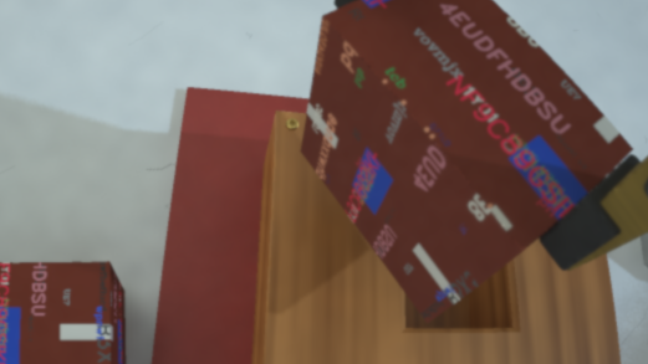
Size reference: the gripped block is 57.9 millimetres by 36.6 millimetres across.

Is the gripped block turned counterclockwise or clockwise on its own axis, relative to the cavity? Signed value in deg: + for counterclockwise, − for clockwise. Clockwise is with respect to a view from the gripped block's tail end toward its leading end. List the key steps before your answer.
Across its leading end, its midline runs from (352, 122) to (478, 283)
Matched to the cavity, that would run from (406, 111) to (419, 303)
So it's rolled about 35° counterclockwise
Answer: 35
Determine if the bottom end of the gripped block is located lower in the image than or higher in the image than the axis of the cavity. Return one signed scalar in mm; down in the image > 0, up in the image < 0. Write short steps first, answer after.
Leading end at (414, 200), cavity at (457, 238)
Gap along the axis ≈ 24.5 mm
Pushed straight in, it lands at (387, 231)
Its miss has a component of 6.7 px up in the image
Scale that way ≈ 2.98 px/mm
Offset = 6.7 / 2.98 = 2.2 mm
Answer: -2.2
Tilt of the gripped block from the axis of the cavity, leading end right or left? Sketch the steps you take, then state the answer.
Leading end at (414, 200)
50 mm back along its center line: (477, 95)
If it were straight, that would be at (495, 98)
The difference has a component of 17.2 px left
At about 4.33 px/mm, that's 17.2 / 4.33 = 4.0 mm
Its tail end leans asin(4.0 / 50) = 5° that way, so its leading end points right
Answer: right
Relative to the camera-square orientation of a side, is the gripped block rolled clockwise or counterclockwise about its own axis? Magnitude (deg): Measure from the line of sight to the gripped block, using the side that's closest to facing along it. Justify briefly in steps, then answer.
Across its leading end, its midline runs from (352, 122) to (478, 283)
Square to the camera, that would run from (326, 144) to (501, 256)
So it's rolled about 22° clockwise
Answer: clockwise, 22 degrees
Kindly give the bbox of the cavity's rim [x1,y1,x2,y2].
[398, 153, 515, 327]
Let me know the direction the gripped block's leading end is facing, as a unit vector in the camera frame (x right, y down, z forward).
[0.00, 0.50, 0.87]
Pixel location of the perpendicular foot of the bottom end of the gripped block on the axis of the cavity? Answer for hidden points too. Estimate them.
(491, 208)
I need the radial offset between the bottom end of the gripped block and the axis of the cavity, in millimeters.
24.1 mm
